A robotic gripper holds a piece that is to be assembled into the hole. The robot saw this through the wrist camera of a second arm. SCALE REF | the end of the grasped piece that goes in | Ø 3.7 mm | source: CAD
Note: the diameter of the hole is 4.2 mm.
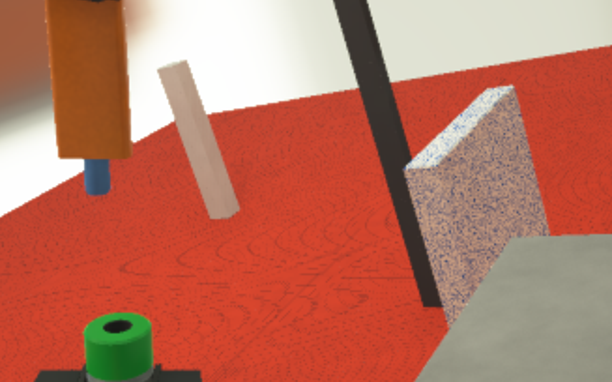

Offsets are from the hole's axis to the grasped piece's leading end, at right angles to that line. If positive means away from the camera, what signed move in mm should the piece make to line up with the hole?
+3.5 mm
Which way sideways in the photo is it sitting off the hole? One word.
left
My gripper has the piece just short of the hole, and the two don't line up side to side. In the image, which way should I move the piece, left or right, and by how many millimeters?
Right, 1.5 mm
